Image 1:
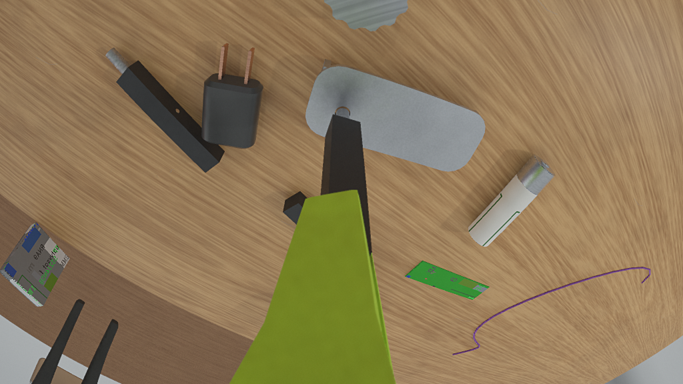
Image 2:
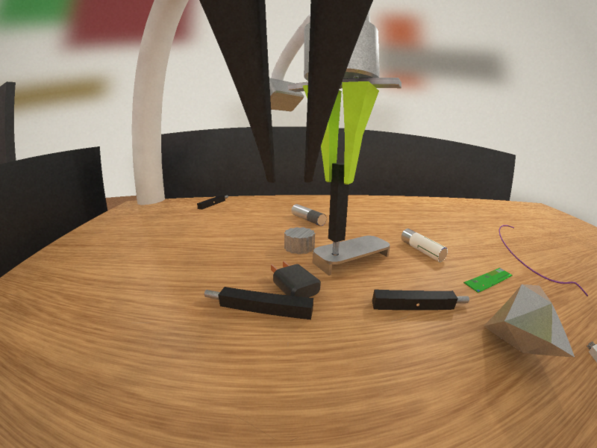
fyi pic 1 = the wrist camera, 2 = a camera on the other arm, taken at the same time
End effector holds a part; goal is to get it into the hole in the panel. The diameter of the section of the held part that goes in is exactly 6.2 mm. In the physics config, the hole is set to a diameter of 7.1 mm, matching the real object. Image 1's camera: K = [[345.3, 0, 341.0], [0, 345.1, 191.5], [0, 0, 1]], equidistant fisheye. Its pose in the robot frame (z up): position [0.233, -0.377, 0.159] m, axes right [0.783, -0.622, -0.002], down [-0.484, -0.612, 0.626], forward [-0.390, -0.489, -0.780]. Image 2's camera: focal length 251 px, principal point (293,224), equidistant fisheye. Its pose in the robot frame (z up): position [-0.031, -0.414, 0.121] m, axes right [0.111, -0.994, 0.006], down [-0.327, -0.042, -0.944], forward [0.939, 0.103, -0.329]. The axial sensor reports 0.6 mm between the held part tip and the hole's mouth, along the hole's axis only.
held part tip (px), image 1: (342,113)
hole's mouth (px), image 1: (342,113)
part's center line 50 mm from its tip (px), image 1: (342,179)
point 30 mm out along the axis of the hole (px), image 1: (342,147)
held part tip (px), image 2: (335,253)
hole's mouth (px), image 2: (335,253)
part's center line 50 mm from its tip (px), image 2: (338,203)
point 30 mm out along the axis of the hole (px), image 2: (337,224)
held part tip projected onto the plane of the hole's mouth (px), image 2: (335,253)
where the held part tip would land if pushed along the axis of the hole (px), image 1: (342,113)
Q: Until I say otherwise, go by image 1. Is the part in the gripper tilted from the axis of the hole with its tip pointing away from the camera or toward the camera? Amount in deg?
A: 0 degrees
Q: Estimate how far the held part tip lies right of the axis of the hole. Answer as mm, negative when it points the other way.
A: 0
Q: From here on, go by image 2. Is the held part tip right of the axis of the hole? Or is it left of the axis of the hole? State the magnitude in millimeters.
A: 0 mm
